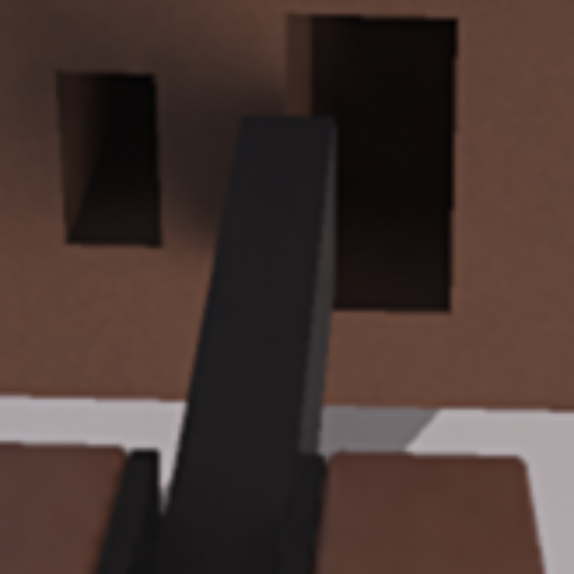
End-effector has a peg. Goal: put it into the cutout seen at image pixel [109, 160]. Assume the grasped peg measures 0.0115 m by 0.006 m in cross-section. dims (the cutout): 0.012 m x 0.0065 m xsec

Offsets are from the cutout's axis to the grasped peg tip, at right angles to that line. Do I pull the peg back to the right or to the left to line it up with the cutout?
left
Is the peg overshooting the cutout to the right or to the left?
right
